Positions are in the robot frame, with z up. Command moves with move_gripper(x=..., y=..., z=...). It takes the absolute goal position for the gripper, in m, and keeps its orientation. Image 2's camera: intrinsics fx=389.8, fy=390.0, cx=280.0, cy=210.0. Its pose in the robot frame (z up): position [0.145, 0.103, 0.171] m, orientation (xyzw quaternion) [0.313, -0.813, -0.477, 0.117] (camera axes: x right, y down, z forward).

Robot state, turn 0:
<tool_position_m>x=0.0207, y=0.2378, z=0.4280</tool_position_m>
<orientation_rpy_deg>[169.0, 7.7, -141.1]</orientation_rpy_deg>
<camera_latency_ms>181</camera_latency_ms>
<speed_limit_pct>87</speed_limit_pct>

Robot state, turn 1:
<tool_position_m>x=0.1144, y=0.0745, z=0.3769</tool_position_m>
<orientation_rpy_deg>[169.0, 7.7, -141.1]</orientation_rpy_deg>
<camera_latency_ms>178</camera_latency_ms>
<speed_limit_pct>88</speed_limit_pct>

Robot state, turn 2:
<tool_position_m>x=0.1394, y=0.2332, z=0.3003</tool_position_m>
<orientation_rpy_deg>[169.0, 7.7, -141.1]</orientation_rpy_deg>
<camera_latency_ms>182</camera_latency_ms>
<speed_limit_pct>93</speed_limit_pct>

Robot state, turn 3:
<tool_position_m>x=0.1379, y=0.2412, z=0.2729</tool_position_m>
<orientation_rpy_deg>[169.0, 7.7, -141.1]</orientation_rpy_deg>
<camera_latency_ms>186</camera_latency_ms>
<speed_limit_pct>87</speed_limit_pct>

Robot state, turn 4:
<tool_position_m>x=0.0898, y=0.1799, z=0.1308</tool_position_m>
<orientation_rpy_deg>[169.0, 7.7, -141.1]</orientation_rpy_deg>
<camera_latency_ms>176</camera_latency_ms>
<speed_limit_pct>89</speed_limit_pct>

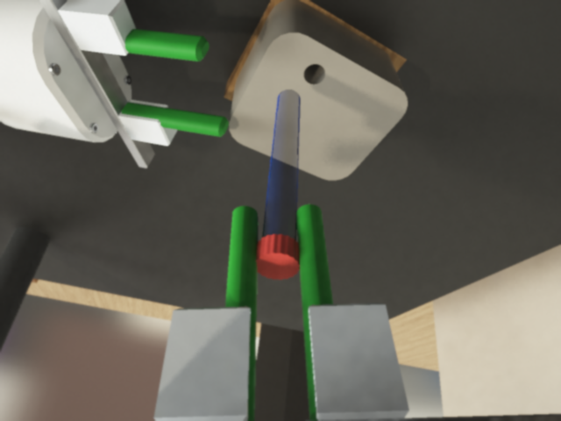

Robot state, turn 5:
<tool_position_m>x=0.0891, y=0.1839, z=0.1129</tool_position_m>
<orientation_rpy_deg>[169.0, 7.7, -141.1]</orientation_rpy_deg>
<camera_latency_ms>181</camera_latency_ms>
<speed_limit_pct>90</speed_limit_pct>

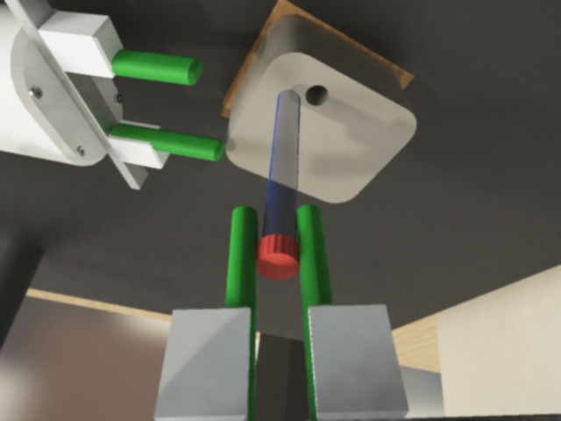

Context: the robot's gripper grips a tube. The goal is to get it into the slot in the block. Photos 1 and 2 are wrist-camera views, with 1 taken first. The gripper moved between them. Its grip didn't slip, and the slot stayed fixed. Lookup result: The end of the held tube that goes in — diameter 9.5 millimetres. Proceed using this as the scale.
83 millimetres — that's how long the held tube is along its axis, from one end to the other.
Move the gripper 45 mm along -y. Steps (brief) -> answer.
Now at x=0.0891, y=0.1839, z=0.1129
Move by x=0.0000, y=-0.0450, z=0.0000
x: 0.0891 + 0.0000 = 0.0891
y: 0.1839 - 0.0450 = 0.1389
z: 0.1129 + 0.0000 = 0.1129
=> move_gripper(x=0.0891, y=0.1389, z=0.1129)
